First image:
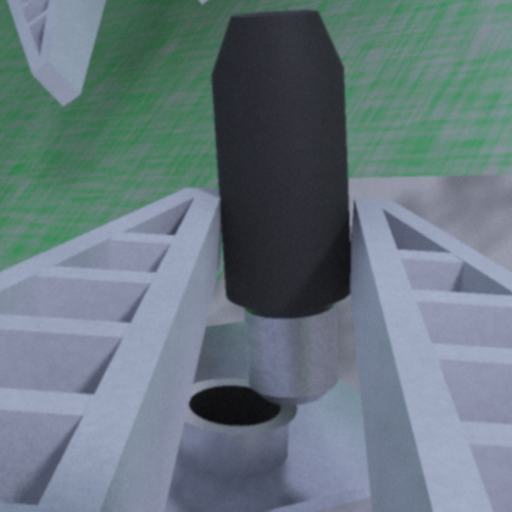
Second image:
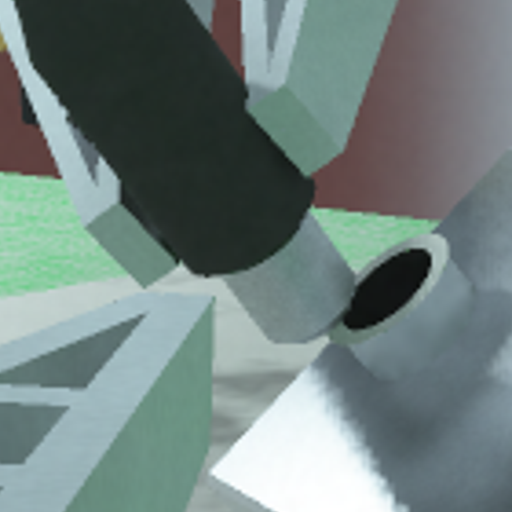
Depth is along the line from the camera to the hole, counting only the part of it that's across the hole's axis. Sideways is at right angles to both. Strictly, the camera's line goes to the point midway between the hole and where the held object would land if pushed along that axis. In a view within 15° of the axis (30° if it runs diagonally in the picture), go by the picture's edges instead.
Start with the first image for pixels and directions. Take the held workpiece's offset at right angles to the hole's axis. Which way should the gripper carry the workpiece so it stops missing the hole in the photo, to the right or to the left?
It should carry it to the left.
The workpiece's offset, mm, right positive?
8 mm
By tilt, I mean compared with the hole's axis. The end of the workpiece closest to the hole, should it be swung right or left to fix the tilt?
It should be swung left.
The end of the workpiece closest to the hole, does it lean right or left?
It leans right.
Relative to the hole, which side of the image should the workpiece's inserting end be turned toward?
Left
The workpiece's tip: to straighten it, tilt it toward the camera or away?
Away, by 2.6°.
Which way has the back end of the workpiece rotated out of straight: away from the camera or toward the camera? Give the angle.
Away from the camera, 2.6°
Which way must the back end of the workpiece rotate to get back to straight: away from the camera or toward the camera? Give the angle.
Toward the camera, 2.6°
